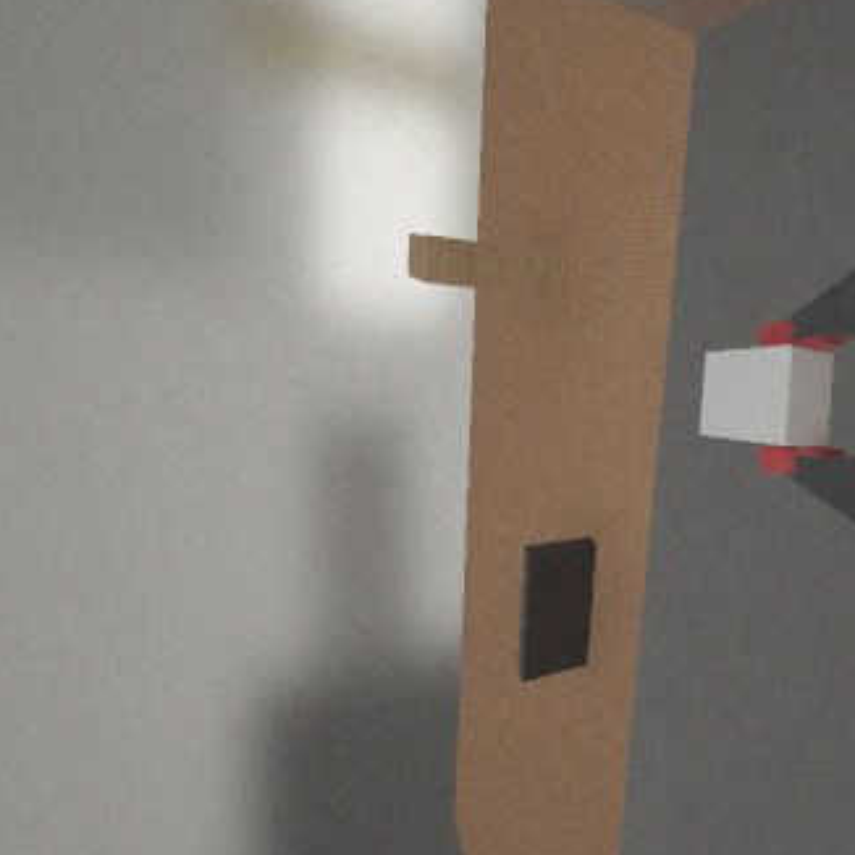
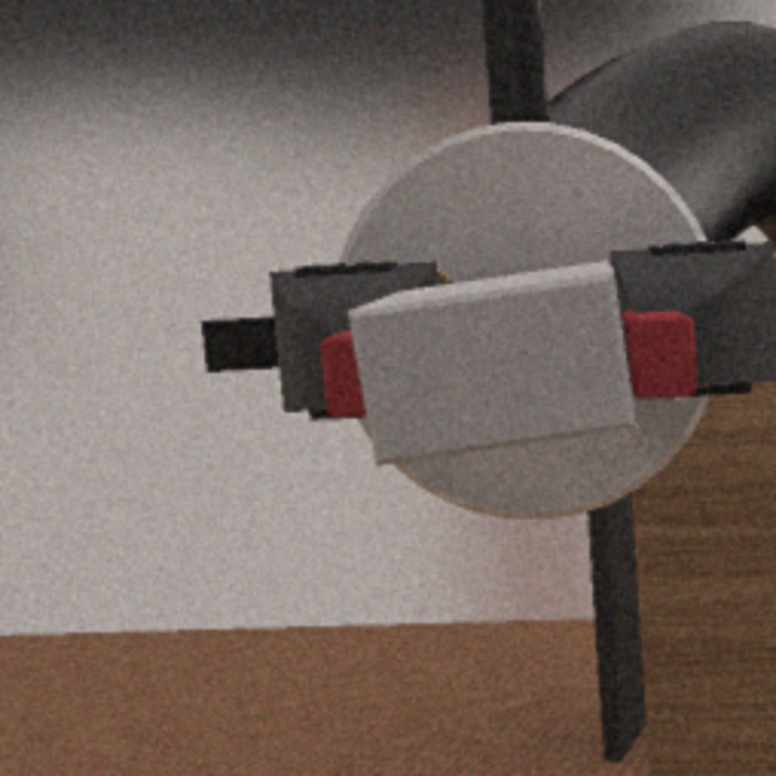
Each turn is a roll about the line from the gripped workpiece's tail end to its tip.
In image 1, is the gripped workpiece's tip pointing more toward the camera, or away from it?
away

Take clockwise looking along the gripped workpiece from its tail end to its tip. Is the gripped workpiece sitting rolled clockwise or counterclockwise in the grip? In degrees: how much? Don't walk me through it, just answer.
clockwise, 4.9°

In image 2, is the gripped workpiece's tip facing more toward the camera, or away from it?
toward
